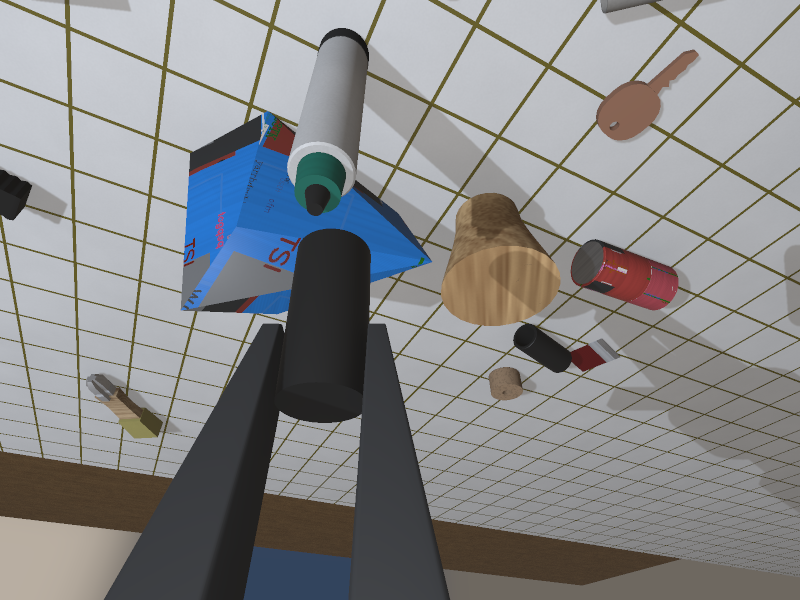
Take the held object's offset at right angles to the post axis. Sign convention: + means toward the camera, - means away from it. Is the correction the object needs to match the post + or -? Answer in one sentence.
The correction is +.
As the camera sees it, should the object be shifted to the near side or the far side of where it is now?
the near side
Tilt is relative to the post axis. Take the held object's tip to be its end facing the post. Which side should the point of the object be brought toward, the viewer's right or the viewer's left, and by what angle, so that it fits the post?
The viewer's right, 2°
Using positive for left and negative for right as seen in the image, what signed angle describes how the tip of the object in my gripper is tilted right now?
2°
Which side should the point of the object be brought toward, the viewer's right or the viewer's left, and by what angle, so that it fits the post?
The viewer's right, 2°
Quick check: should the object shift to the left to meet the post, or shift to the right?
It should shift to the left.
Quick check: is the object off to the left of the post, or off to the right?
It's off to the right.
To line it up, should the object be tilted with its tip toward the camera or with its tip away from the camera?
Tilt it 3° with its tip away from the camera.
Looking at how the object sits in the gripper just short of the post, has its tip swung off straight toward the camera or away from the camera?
Its tip has swung 3° toward the camera.
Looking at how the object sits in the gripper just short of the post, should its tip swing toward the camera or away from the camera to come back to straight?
Its tip should swing 3° away from the camera.
